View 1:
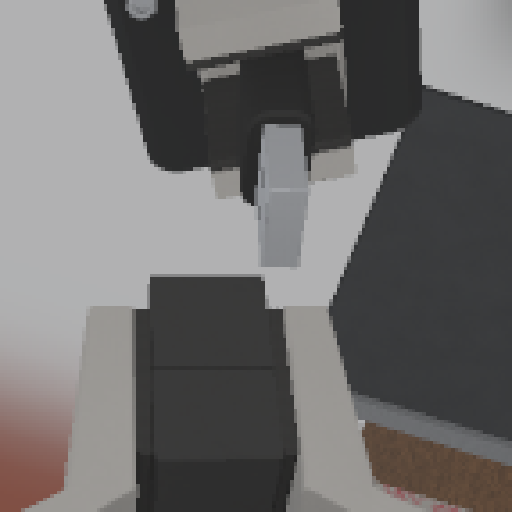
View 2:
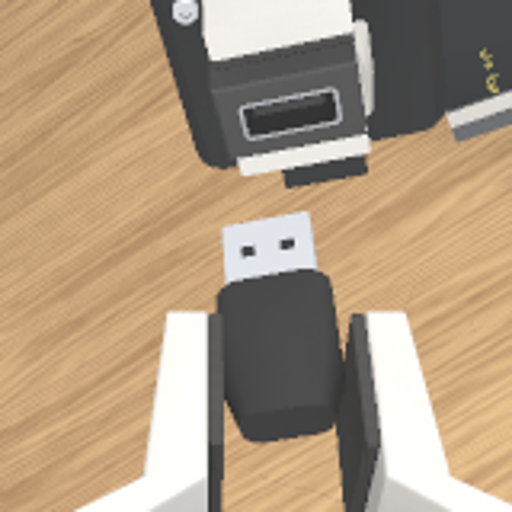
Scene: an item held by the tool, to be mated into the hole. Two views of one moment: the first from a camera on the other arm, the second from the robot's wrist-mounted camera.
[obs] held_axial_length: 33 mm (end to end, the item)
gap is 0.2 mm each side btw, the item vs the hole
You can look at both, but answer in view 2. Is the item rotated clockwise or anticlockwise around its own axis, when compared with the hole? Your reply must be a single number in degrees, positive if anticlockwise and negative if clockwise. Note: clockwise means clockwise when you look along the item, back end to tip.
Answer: -1
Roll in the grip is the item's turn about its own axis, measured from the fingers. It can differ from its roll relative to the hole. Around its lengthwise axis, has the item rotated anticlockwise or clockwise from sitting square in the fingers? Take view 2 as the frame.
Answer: anticlockwise
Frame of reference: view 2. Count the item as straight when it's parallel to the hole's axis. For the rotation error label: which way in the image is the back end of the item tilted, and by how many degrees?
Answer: Right, 2°
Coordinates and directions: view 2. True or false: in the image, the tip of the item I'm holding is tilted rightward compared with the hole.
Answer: False
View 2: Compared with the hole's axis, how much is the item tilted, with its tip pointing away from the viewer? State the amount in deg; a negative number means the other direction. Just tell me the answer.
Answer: -1
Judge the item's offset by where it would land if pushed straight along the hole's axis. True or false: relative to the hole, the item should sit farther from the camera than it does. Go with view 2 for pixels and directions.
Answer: False
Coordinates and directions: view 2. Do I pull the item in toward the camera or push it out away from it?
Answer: Pull it in toward the camera, 10.4 mm.
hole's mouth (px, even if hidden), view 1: (201, 334)
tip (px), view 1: (284, 231)
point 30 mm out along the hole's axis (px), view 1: (189, 158)
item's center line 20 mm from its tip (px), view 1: (273, 123)
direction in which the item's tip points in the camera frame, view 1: [-0.02, 0.78, -0.63]
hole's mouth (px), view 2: (290, 114)
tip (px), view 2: (267, 229)
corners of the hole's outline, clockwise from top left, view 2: (242, 109), (333, 90), (338, 120), (249, 137)
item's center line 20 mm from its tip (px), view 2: (278, 341)
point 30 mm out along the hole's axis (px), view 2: (303, 273)
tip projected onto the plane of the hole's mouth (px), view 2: (264, 176)
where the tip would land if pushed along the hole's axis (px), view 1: (293, 300)
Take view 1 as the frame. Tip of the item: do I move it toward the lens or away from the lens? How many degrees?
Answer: Away from the lens, 2°
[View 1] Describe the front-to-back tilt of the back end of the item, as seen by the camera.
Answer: Leaning away from the camera
